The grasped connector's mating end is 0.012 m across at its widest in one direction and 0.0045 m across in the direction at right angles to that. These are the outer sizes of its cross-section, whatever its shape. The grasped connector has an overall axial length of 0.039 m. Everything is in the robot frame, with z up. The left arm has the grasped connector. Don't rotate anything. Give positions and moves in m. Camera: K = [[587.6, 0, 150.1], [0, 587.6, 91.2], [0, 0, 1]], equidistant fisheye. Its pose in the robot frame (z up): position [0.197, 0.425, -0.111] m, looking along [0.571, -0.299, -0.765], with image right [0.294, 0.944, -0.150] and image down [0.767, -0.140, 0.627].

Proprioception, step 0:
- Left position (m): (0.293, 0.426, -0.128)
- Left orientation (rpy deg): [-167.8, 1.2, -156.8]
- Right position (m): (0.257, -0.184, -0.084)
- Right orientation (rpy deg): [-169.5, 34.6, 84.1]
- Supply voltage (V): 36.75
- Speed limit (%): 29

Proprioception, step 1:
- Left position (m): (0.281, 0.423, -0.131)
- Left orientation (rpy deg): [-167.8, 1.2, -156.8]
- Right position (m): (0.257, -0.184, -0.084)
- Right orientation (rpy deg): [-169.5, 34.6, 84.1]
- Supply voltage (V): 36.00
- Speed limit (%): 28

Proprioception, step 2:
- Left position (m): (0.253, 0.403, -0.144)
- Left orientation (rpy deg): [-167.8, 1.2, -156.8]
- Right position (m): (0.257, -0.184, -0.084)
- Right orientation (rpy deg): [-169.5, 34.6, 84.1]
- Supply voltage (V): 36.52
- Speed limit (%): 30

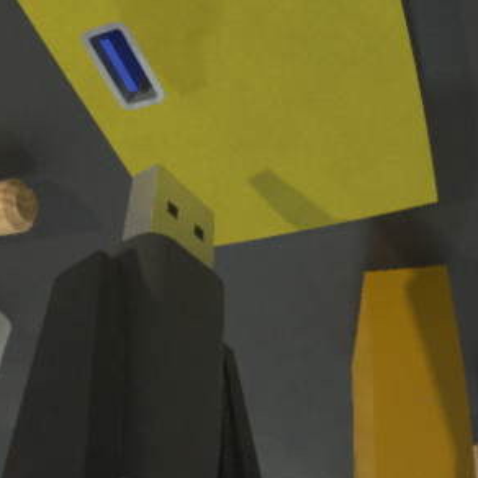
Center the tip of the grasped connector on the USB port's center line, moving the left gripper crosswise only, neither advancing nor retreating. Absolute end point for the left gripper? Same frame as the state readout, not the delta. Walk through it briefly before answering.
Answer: Now at (0.253, 0.403, -0.144)
Move by (-0.011, -0.006, 0.000)
x: 0.253 - 0.011 = 0.242
y: 0.403 - 0.006 = 0.397
z: -0.144 + 0.000 = -0.144
So: (0.242, 0.397, -0.144)
